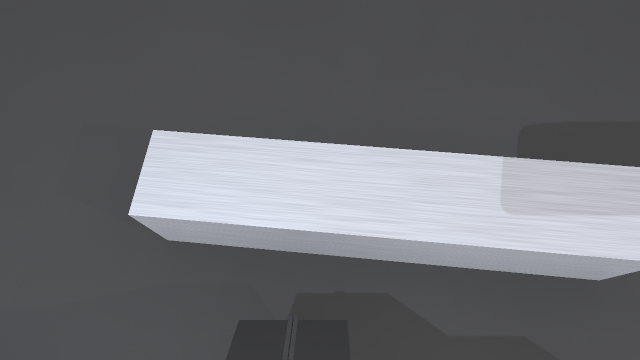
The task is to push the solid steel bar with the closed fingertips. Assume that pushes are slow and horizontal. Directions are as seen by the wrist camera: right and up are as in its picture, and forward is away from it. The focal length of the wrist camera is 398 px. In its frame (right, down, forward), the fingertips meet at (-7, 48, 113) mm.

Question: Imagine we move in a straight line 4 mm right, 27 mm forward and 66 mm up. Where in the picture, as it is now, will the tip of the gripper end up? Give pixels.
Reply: (310, 127)

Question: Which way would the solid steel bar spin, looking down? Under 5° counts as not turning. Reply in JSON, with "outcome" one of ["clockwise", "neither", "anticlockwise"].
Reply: {"outcome": "clockwise"}
